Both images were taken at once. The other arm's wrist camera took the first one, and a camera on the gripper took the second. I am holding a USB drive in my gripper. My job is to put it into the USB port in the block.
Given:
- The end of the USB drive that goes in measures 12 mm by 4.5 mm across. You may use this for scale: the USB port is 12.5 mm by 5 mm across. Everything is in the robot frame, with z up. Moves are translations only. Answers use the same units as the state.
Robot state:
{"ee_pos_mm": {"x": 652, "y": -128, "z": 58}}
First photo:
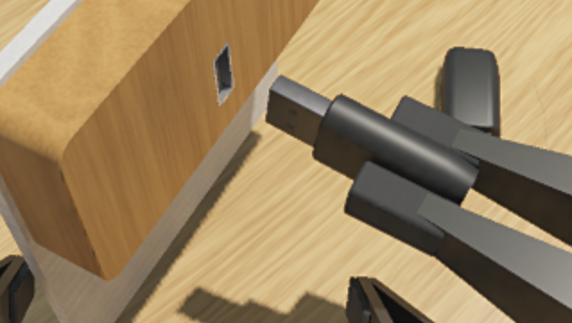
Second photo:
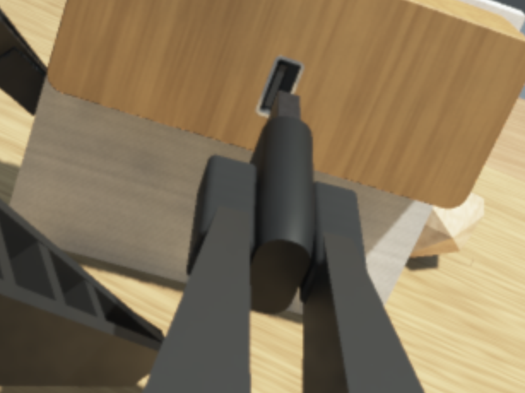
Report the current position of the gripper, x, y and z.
{"x": 652, "y": -128, "z": 58}
